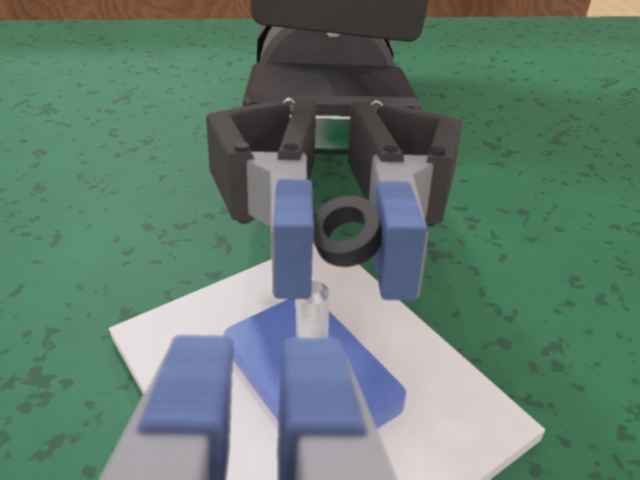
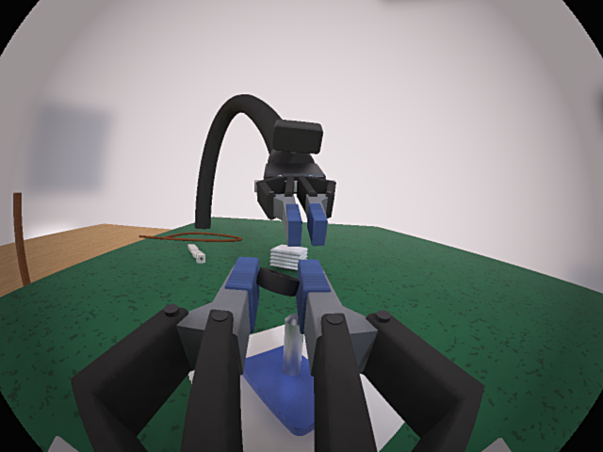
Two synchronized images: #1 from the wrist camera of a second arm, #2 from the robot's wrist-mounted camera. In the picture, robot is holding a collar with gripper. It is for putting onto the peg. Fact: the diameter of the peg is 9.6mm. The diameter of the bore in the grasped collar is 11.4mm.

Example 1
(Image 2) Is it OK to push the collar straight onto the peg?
No. Swing the collar's tail end 15 deg to the left and 15 deg toward the viewer, pivoting on its lower end. Shift the collar 9.7 mm to the right and 3.1 mm away from the viewer. Then push it straight on.
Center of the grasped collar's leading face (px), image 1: x=349, y=239
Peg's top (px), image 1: x=312, y=287
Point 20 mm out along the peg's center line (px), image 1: x=313, y=230
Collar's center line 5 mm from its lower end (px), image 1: x=345, y=227
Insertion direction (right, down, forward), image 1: [-0.02, 0.78, 0.62]
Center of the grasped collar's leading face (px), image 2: x=275, y=289
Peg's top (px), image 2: x=295, y=316
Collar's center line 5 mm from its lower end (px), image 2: x=279, y=278
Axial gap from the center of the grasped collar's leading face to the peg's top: 15.2 mm
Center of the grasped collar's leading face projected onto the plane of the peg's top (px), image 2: x=274, y=318
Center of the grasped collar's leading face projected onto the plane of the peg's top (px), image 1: x=347, y=280
